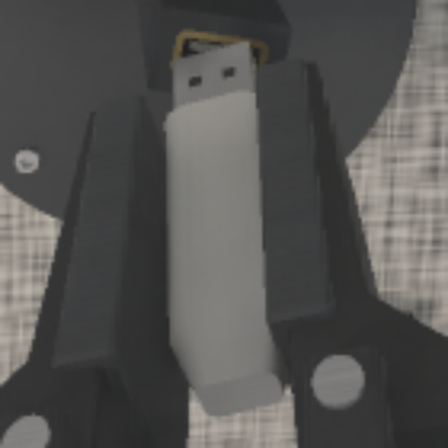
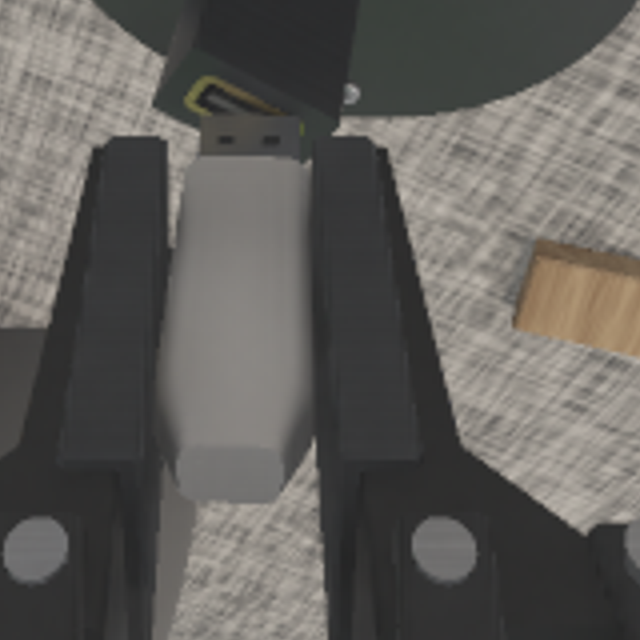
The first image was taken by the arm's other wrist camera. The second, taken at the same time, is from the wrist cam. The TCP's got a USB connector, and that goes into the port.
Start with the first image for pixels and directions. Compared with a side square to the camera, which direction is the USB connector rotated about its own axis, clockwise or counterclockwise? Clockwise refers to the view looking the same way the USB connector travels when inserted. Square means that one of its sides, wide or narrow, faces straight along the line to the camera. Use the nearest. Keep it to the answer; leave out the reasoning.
counterclockwise
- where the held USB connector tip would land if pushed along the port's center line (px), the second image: (252, 119)
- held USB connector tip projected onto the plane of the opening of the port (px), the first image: (212, 55)
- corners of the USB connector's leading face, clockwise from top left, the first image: (172, 59), (247, 39), (255, 61), (180, 80)
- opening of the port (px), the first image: (220, 57)
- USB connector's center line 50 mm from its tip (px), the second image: (230, 472)
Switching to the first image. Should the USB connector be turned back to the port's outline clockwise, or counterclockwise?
clockwise
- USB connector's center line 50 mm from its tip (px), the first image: (240, 393)
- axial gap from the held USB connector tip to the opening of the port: 1.6 mm
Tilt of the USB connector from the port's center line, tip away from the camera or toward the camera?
toward
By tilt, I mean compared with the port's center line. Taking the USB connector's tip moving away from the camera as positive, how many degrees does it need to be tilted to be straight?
17.3°
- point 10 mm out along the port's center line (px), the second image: (228, 181)
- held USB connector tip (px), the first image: (213, 60)
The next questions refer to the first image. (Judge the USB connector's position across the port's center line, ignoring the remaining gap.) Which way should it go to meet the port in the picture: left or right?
Right
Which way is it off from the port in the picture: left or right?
Left
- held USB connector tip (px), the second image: (250, 129)
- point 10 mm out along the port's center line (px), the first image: (229, 86)
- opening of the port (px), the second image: (244, 114)
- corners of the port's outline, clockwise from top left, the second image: (209, 81), (296, 126), (278, 146), (192, 102)
